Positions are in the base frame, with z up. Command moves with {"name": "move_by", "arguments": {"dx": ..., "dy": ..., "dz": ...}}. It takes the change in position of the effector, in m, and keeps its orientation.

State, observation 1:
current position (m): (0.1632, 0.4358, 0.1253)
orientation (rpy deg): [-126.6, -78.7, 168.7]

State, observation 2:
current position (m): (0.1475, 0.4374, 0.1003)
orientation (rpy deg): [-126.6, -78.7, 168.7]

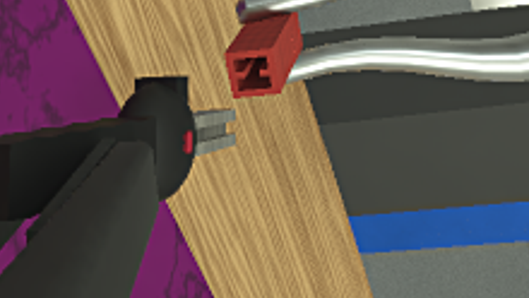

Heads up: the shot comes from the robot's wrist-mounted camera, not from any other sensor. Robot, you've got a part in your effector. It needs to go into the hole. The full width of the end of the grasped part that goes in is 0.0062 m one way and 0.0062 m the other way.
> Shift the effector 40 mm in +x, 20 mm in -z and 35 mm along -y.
{"name": "move_by", "arguments": {"dx": 0.0400, "dy": -0.0350, "dz": -0.0200}}
